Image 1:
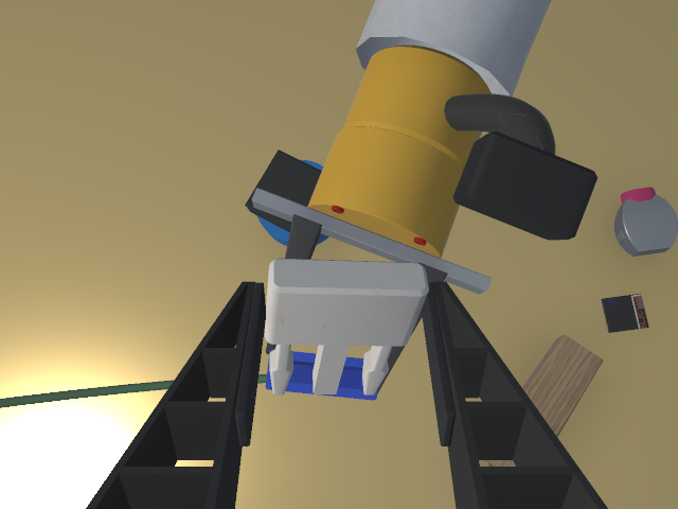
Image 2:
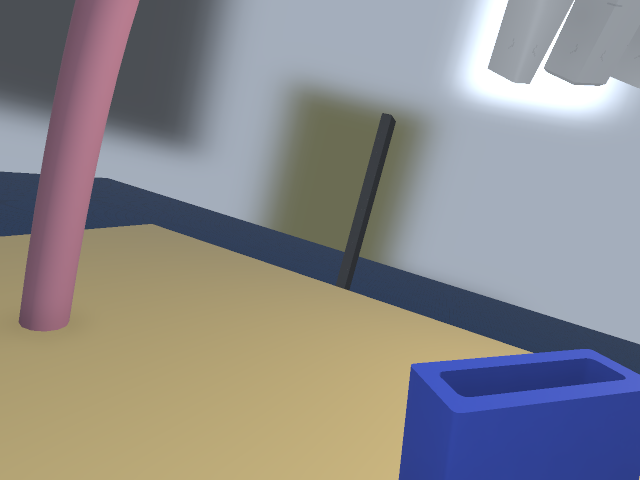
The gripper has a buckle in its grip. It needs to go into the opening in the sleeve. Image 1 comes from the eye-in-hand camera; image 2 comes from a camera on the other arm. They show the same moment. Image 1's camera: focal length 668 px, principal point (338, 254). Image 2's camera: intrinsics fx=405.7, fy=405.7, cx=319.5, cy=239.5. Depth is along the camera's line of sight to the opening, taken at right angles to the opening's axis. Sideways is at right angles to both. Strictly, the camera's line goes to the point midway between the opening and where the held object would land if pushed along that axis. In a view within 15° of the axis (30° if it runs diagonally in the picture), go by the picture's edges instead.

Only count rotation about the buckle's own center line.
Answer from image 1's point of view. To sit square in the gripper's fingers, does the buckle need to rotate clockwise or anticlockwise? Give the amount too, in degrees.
clockwise, 4°
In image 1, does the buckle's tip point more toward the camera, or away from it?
away
